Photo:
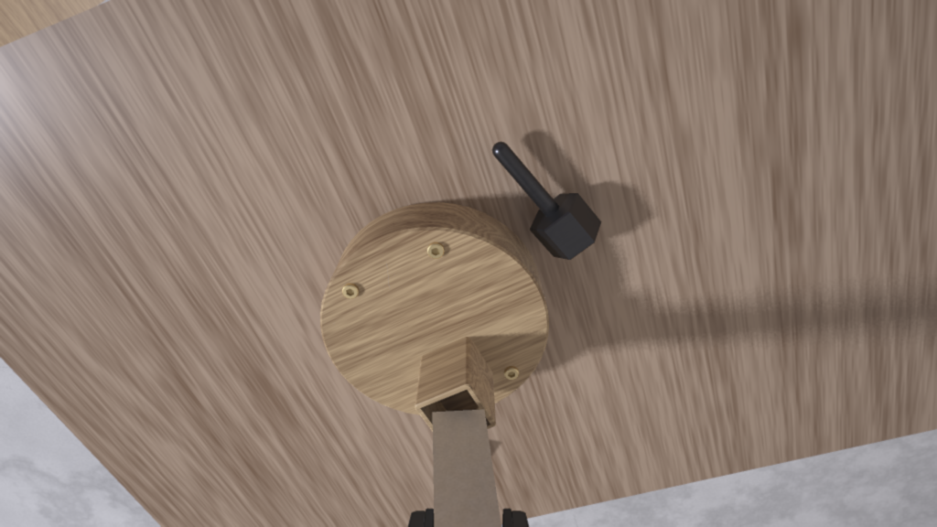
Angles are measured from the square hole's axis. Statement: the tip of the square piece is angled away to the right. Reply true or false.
false

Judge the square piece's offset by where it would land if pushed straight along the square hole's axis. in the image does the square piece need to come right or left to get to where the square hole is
left

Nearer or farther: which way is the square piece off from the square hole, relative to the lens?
Farther

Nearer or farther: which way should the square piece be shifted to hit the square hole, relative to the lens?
Nearer

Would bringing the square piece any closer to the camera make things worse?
No

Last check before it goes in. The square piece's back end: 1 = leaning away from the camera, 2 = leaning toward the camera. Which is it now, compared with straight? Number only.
2

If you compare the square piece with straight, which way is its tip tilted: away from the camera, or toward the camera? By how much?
Away from the camera, 2 degrees

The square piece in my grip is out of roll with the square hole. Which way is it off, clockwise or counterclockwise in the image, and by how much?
Clockwise, by 28°.

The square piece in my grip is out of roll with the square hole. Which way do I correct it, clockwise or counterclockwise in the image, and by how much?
Counterclockwise, by 28°.

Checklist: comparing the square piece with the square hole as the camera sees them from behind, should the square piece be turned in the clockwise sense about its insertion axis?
No
